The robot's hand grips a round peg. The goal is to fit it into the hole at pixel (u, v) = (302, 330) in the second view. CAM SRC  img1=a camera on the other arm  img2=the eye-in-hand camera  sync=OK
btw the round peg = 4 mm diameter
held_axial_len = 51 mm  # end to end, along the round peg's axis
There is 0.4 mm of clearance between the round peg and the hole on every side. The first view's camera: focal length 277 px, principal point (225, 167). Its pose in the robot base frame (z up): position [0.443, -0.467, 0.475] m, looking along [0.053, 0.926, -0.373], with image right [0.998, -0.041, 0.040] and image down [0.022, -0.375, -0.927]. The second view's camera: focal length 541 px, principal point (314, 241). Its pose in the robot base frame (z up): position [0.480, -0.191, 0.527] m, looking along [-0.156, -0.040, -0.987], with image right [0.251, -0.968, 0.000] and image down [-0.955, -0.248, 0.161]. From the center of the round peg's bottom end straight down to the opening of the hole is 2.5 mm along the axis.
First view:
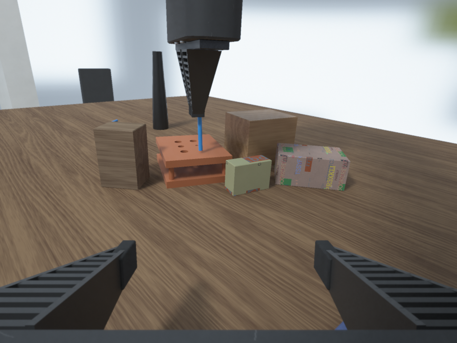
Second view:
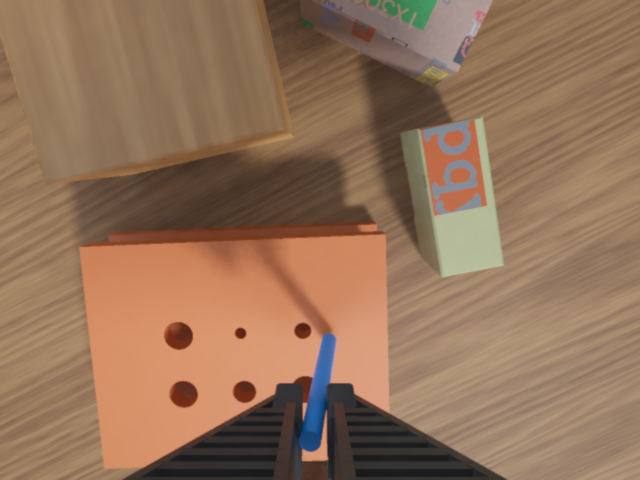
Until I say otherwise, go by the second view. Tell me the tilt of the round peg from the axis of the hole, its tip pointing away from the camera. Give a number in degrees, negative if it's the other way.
-1
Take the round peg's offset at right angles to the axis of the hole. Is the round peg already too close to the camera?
No
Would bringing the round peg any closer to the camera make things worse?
No
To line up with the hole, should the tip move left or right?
left
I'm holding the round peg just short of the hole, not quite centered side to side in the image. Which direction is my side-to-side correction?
Leftward.
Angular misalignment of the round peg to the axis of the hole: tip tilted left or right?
right
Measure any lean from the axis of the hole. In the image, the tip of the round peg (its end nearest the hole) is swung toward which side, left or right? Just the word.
right
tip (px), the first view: (200, 150)
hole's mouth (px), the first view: (200, 150)
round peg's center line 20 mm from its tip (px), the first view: (200, 130)
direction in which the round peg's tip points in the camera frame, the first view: [0.00, 0.96, 0.29]
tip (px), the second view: (329, 340)
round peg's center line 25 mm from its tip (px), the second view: (321, 380)
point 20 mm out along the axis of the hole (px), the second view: (300, 358)
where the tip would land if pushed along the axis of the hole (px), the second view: (329, 337)
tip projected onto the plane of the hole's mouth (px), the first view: (200, 152)
